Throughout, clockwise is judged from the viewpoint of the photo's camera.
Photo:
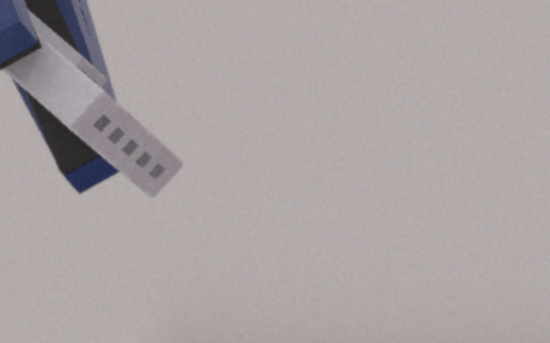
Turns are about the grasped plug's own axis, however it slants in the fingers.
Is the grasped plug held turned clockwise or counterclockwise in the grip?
counterclockwise
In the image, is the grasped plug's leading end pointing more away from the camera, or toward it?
toward
